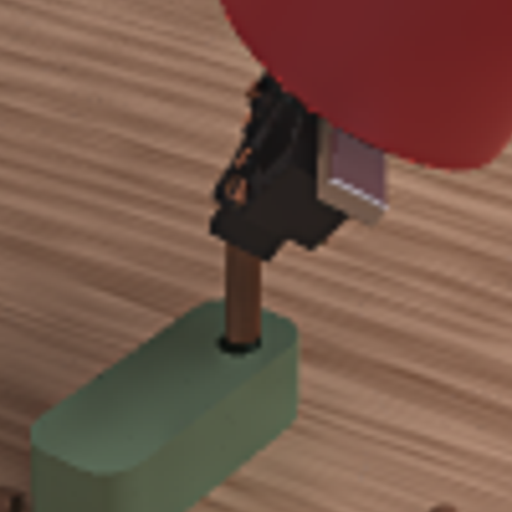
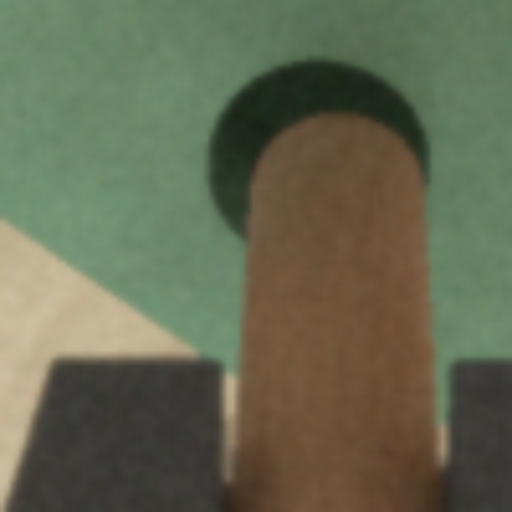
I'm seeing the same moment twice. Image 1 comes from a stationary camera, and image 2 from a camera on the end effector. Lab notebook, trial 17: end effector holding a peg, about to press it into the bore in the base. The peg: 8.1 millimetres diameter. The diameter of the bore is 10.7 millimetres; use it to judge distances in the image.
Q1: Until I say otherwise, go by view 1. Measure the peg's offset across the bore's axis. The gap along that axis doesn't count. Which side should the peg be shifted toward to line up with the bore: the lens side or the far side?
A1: the lens side

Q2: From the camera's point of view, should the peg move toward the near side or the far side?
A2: Toward the near side.

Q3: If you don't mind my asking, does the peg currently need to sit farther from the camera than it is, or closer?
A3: closer

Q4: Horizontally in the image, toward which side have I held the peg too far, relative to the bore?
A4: The right.

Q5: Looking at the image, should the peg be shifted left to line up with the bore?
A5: Yes
